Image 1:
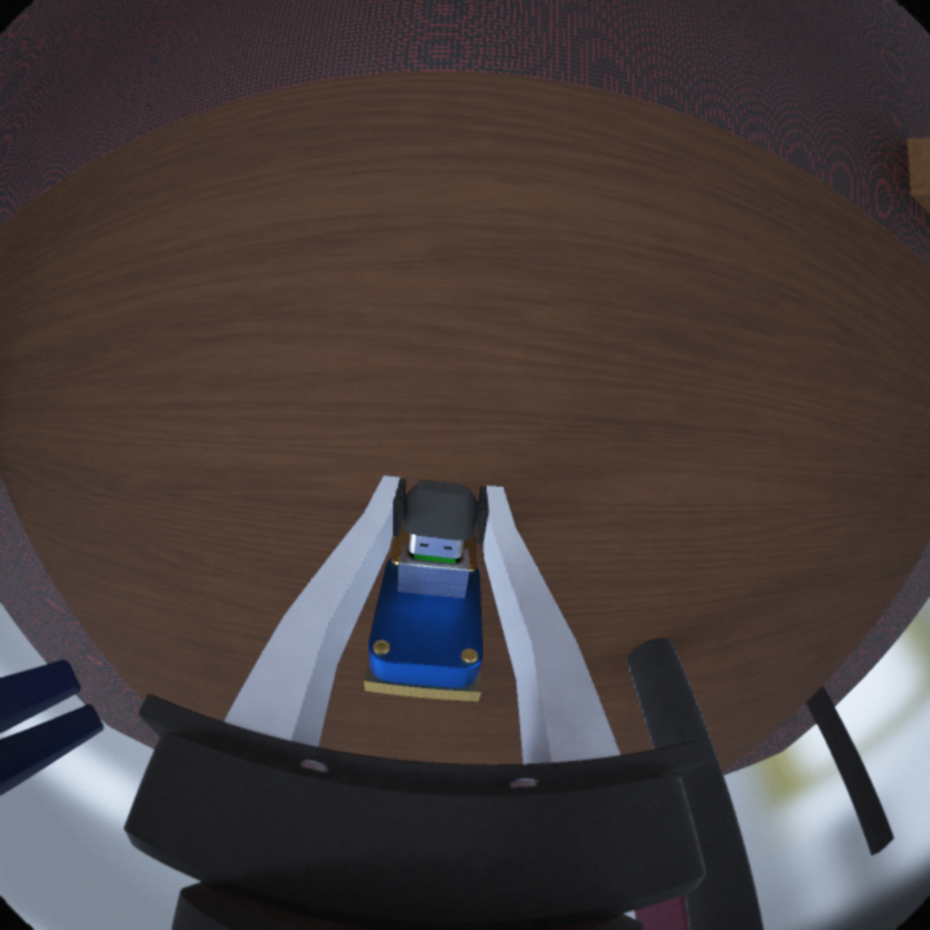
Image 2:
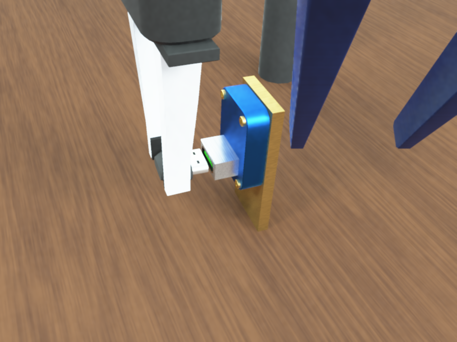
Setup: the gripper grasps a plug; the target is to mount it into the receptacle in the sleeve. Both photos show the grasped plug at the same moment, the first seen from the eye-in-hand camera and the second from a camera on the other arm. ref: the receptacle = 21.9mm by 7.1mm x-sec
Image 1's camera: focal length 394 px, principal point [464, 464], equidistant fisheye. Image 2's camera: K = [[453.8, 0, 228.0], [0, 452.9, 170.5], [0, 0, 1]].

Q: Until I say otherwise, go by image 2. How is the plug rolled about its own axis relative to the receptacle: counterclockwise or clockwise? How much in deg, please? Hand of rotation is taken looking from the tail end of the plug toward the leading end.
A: 0°
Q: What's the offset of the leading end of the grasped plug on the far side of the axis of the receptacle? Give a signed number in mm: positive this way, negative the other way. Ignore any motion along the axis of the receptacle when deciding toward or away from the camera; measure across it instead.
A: -0.1
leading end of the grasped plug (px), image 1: [435, 551]
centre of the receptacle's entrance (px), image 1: [435, 555]
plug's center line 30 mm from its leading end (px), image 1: [443, 489]
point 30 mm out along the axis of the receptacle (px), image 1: [441, 494]
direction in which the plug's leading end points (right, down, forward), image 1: [-0.14, 0.87, 0.47]
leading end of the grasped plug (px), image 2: [203, 160]
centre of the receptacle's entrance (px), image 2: [207, 159]
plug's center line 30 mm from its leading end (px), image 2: [158, 167]
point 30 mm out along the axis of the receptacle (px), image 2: [163, 168]
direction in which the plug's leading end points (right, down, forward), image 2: [0.94, -0.17, 0.29]
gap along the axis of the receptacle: 2.5 mm
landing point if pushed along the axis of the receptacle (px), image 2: [207, 159]
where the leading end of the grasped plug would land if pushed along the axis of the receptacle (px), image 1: [434, 555]
